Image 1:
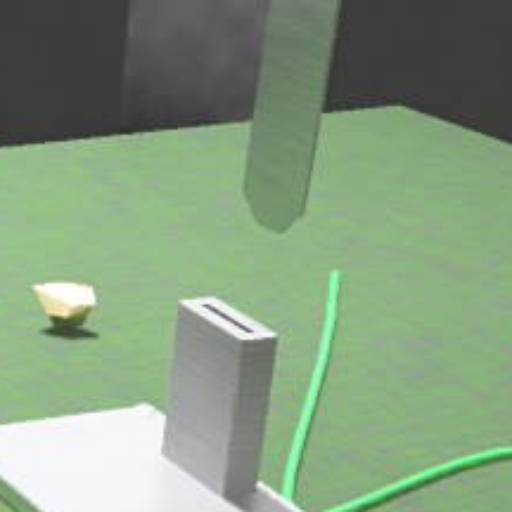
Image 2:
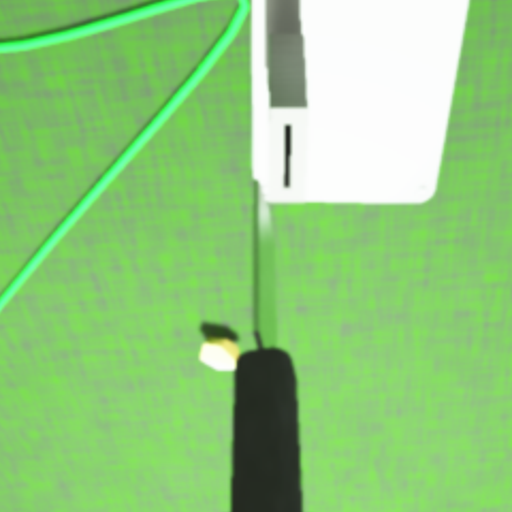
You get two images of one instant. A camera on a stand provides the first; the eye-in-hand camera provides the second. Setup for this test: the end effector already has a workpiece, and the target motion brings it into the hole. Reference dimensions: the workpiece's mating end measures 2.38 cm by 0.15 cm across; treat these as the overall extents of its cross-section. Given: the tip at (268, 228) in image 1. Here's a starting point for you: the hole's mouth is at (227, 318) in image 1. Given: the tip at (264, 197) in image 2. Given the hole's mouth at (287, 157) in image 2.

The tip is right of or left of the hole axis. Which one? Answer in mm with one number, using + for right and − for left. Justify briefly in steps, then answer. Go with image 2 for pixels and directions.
Tip at (264, 197), hole at (287, 157)
Gap along the axis ≈ 28.3 mm
Pushed straight in, it lands at (265, 145)
Its miss has a component of 22.4 px left
Scale that way ≈ 3.07 px/mm
Offset = 22.4 / 3.07 = 7.3 mm
So: -7.3
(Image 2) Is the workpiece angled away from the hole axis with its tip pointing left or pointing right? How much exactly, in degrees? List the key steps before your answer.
Tip at (264, 197)
50 mm back along its center line: (265, 304)
If it were straight, that would be at (262, 312)
The difference has a component of 2.8 px right
At about 3.84 px/mm, that's 2.8 / 3.84 = 0.7 mm
Its tail end leans asin(0.7 / 50) = 1° that way, so its tip points left
So: left, 1°
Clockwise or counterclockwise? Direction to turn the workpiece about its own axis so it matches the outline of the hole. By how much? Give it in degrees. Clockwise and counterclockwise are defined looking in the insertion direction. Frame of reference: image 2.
clockwise, 12°
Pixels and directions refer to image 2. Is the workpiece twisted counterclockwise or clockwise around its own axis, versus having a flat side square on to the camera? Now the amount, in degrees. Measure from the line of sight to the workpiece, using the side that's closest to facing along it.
counterclockwise, 11°
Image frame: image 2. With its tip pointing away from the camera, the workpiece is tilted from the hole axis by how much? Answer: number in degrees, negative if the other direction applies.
3
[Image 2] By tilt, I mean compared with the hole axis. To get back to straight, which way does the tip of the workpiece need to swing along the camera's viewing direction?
Toward the camera
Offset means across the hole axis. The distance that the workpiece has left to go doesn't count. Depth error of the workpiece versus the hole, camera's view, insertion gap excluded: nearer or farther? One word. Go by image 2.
nearer
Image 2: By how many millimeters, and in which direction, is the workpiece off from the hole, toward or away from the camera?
4.4 mm toward the camera
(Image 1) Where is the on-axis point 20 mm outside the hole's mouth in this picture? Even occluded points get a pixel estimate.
(235, 253)
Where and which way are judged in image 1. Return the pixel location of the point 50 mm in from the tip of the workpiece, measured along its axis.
(295, 58)
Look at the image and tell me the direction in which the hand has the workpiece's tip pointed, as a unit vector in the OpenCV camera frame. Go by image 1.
[-0.09, 0.86, 0.50]
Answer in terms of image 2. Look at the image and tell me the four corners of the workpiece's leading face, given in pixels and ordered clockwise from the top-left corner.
(260, 185), (262, 184), (268, 210), (266, 211)
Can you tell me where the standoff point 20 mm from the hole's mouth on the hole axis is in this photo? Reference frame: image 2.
(288, 193)
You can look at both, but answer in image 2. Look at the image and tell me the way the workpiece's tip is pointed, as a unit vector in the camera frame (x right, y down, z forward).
[-0.02, -0.70, 0.72]
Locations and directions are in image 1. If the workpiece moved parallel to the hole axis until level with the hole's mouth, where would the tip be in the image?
(256, 320)
